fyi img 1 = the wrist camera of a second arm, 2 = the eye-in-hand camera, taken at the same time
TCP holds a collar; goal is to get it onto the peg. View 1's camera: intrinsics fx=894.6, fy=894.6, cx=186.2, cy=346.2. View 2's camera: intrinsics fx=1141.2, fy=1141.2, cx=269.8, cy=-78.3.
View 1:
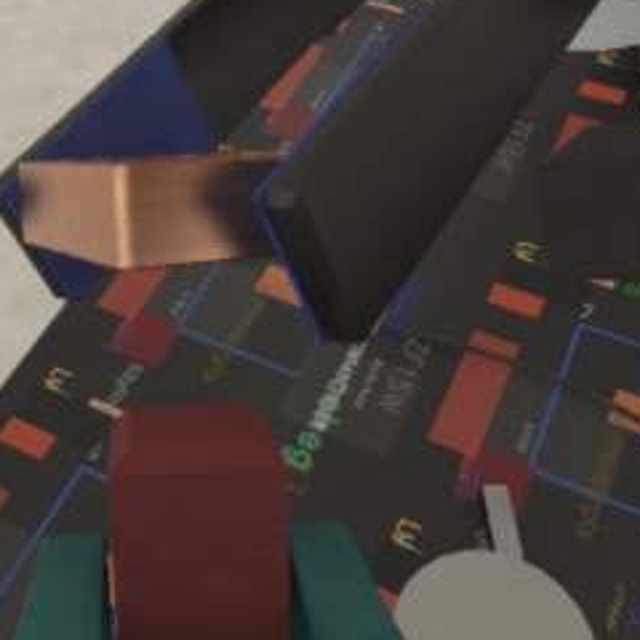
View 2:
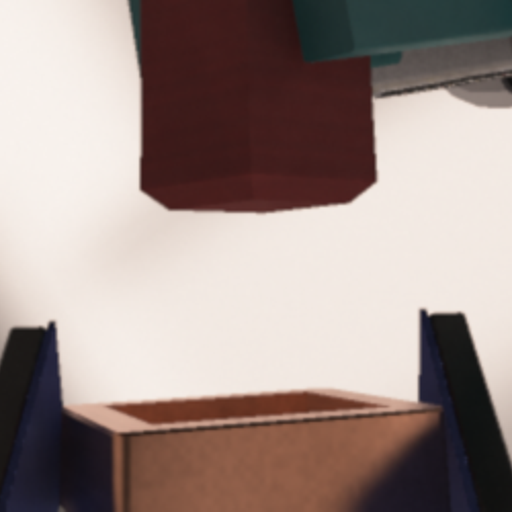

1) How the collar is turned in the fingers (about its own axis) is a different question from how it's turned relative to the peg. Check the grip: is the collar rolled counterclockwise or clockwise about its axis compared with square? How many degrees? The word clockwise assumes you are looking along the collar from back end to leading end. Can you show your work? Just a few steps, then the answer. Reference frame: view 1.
Across its leading end, its midline runs from [64, 255] to [312, 232]
Square in the fingers, that would run from [88, 259] to [284, 229]
So it's rolled about 18° clockwise
=> Clockwise, 18°
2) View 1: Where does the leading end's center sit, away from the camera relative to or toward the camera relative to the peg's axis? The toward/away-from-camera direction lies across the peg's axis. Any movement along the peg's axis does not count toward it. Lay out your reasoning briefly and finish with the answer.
View 1: leading end at [196, 243], peg at [191, 423]
View 2: leading end at [239, 406], peg at [259, 207]
Let g be the gap along the axis, d the offset away from view 1's camera, and s the offset to the right in view 1
s ≈ 1.1 mm
In view 1 it looks 17.9 mm out along the axis: 0.95 g + 0.3 d = 17.9
In view 2 it looks -2.3 mm across the axis (right is positive): -0.7 d + 0.71 s = -2.3
Solving: g = 17.5 mm, d = 4.4 mm
=> Away
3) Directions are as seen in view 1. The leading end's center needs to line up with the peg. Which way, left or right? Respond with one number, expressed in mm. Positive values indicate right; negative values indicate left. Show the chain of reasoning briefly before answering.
Leading end at [196, 243], peg at [191, 423]
Gap along the axis ≈ 17.4 mm
Pushed straight on, it lands at [202, 410]
Its miss has a component of 10.5 px right
Scale that way ≈ 9.81 px/mm
Offset = 10.5 / 9.81 = 1.1 mm
=> -1.1
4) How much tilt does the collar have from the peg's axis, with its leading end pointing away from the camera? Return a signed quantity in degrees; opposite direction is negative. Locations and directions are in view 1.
0
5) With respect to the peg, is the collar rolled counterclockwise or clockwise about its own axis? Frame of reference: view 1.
Counterclockwise
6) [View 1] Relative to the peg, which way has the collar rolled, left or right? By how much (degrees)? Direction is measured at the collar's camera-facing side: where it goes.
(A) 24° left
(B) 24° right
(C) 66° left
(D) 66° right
B
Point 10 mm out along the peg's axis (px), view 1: [188, 324]
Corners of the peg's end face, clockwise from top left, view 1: [129, 408], [246, 402], [262, 440], [128, 446]
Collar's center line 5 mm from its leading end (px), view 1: [195, 192]
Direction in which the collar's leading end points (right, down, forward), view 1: [0.03, 0.97, 0.23]
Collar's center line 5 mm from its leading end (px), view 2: [240, 467]
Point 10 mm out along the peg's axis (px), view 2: [262, 316]
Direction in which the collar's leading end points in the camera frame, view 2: [-0.04, -0.95, 0.31]
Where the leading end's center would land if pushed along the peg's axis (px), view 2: [234, 204]
